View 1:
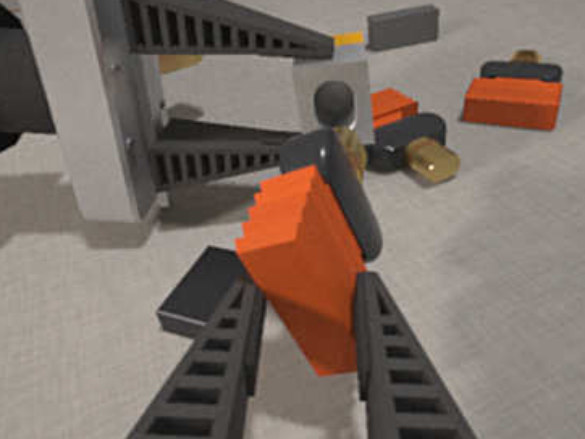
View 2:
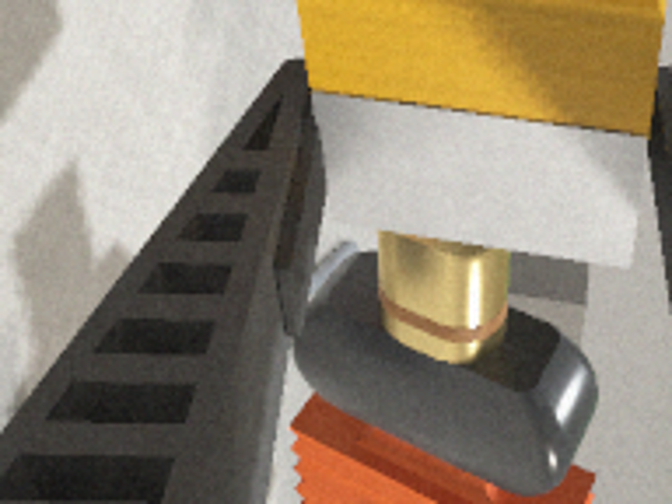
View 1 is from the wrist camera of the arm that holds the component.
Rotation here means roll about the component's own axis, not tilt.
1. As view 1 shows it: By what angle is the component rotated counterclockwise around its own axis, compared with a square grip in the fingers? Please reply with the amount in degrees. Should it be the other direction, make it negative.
26
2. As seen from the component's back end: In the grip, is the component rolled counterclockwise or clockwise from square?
counterclockwise
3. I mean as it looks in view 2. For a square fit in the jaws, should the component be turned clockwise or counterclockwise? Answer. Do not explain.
counterclockwise
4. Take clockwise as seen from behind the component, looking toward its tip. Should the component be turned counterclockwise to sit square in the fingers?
no
